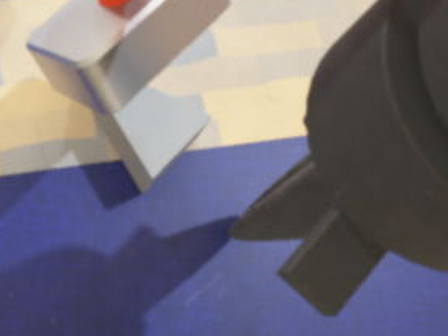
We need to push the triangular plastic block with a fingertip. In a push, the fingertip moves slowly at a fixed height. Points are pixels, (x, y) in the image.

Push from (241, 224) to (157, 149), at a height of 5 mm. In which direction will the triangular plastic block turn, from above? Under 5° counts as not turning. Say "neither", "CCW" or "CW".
neither
